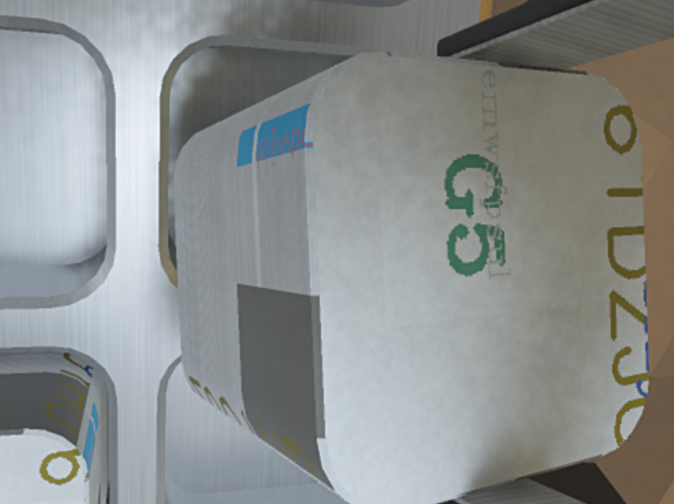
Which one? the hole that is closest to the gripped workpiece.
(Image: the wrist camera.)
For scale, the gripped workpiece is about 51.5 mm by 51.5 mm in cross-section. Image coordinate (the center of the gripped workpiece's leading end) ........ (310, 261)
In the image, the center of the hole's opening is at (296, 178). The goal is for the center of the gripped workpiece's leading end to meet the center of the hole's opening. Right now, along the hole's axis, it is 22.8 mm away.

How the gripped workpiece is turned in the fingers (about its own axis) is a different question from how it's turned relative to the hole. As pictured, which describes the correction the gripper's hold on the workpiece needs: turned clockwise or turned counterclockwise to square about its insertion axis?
It needs to be turned clockwise.
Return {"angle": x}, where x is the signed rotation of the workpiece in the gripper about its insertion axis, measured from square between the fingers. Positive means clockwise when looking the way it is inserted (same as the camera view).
{"angle": -7}
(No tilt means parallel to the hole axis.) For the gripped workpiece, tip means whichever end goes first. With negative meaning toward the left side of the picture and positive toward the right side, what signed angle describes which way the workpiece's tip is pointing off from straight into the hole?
-14°
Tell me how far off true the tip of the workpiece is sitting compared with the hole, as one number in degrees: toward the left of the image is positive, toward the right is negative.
14°
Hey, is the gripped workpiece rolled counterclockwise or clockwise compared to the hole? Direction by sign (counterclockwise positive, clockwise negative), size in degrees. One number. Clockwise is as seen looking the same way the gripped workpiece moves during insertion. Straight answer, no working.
1
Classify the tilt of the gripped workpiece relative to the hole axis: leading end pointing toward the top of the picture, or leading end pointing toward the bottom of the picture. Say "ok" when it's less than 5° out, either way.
down
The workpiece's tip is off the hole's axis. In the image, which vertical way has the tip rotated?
Down
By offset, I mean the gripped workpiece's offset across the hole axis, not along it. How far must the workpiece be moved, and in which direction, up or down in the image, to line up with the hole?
12.4 mm up
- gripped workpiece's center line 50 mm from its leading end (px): (474, 271)
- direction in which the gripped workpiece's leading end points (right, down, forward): [-0.48, 0.01, 0.87]
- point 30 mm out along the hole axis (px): (327, 204)
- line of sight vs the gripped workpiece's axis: 25°
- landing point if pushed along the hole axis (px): (289, 233)
